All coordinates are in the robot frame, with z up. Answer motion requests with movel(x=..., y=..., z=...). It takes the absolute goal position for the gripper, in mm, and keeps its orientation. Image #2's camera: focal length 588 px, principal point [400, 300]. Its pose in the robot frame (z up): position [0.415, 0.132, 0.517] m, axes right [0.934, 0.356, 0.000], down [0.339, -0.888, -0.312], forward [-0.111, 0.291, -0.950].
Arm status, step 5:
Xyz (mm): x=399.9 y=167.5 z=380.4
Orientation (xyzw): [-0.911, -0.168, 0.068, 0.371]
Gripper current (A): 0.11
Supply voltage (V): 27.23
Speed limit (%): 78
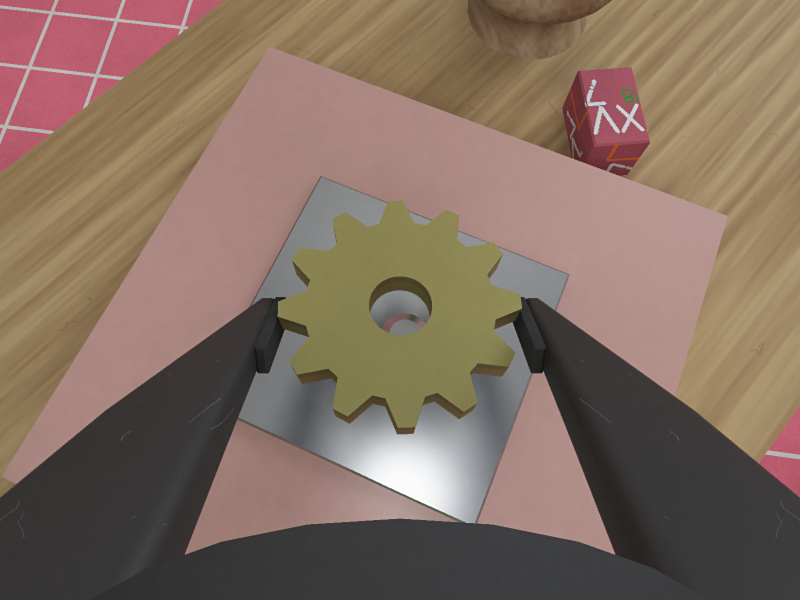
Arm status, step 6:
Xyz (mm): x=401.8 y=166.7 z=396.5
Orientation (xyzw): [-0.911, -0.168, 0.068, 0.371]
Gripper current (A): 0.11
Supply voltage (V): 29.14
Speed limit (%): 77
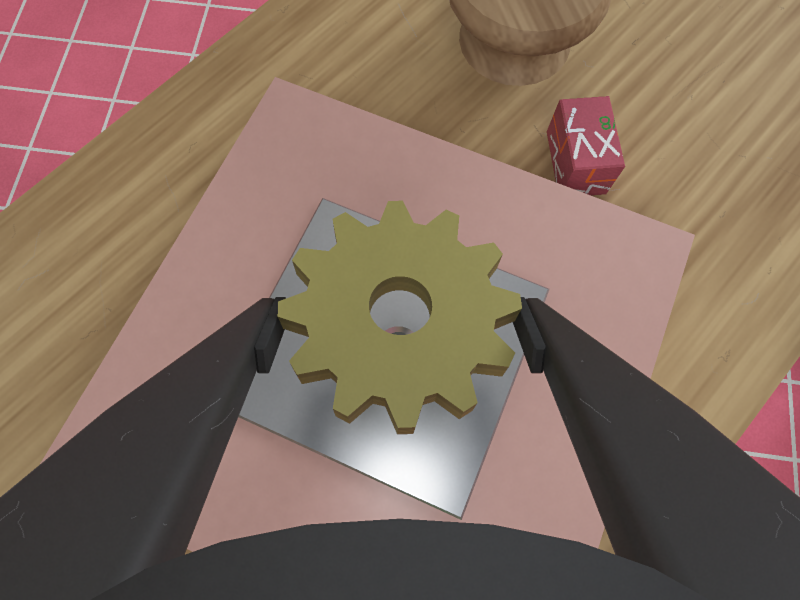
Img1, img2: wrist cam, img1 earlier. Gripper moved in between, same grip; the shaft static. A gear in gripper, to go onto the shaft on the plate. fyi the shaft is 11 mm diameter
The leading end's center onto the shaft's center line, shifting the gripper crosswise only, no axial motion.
movel(x=401.5, y=166.6, z=396.5)
